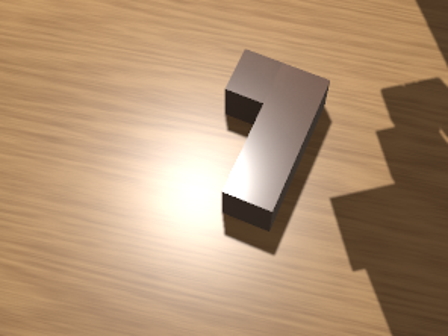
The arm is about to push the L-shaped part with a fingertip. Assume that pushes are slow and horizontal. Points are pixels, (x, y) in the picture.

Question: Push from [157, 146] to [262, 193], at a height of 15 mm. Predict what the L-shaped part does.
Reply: It slides, and turns counterclockwise by about 35° (seen from above).
